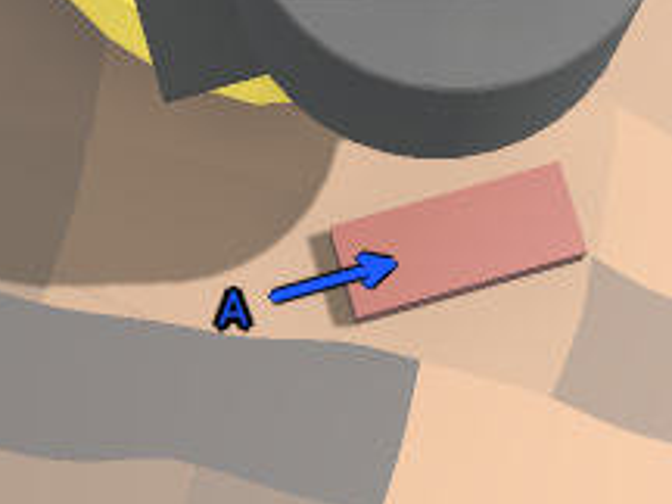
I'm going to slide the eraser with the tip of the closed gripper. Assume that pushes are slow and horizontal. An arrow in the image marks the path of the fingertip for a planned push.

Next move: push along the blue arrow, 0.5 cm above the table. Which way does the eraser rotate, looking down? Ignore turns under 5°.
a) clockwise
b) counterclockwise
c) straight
c
